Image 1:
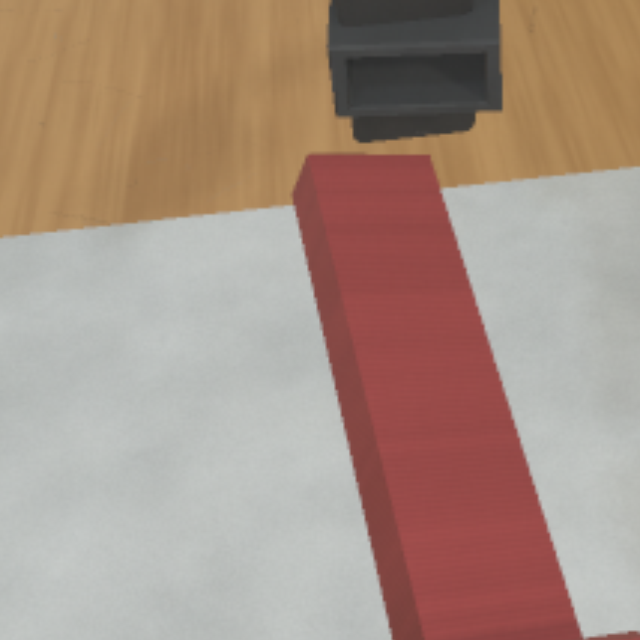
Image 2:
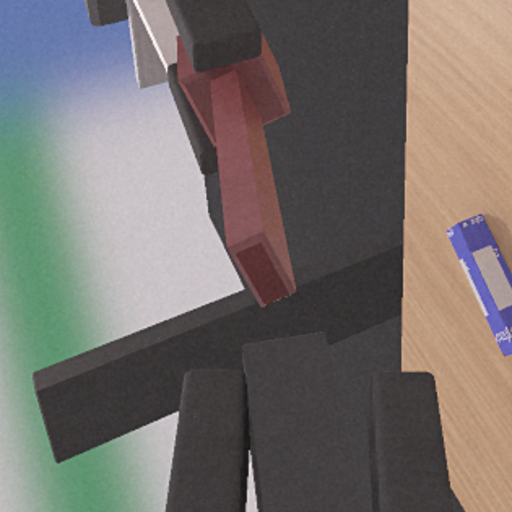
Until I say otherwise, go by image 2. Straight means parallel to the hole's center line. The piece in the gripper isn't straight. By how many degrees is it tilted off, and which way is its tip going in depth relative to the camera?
14°, tip toward the camera
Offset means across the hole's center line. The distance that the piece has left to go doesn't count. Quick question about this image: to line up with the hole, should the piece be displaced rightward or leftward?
It should be displaced rightward.
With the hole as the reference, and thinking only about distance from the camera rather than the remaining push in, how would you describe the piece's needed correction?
Further from the camera
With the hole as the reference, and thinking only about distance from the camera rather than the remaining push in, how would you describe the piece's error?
Closer to the camera than the target
